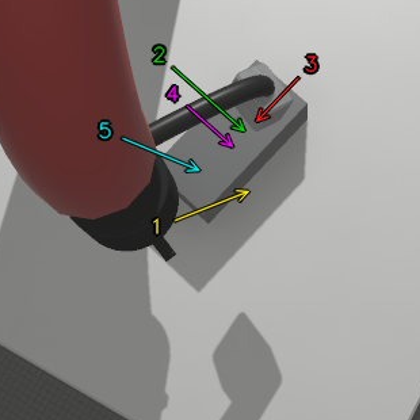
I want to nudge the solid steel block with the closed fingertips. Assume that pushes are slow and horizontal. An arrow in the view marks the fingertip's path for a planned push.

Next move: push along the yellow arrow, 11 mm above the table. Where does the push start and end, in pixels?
From (174, 220) to (247, 191)

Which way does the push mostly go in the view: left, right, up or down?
right

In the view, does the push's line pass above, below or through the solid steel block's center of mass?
Below it

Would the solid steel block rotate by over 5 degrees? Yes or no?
Yes
